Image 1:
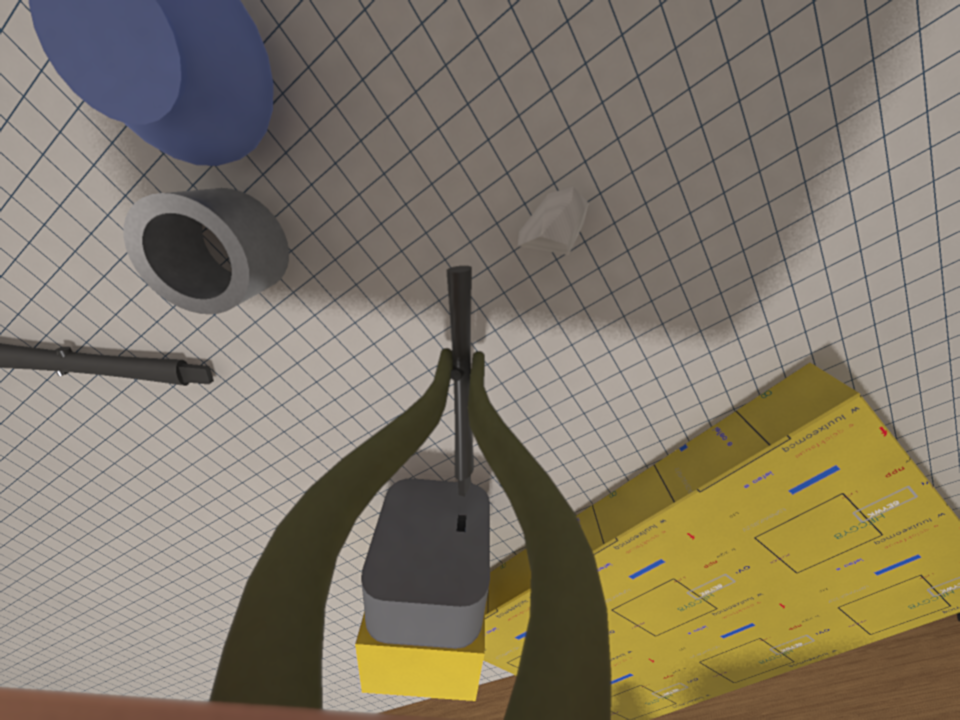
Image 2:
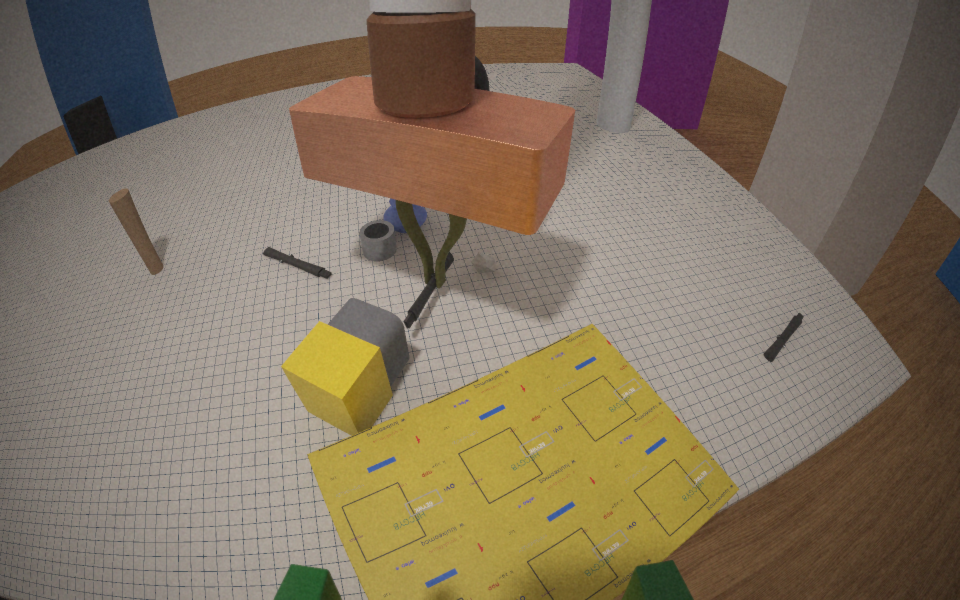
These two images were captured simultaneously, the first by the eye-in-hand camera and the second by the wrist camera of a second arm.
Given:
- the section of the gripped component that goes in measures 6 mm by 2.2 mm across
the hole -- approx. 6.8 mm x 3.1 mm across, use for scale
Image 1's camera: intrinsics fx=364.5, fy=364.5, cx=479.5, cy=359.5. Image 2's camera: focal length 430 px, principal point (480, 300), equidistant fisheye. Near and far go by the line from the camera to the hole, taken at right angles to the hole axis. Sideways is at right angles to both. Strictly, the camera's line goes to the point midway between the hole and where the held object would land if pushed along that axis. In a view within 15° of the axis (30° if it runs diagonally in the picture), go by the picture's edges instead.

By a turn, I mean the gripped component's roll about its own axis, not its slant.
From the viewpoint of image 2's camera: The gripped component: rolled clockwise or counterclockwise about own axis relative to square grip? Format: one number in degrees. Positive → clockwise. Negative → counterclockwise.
-18
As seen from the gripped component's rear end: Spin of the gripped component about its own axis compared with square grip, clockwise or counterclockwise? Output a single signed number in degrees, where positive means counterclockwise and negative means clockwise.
-18
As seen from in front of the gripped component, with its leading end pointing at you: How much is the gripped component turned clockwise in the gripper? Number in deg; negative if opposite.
-18
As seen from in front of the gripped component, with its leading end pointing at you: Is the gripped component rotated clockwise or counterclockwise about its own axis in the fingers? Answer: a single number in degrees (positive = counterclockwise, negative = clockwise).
18
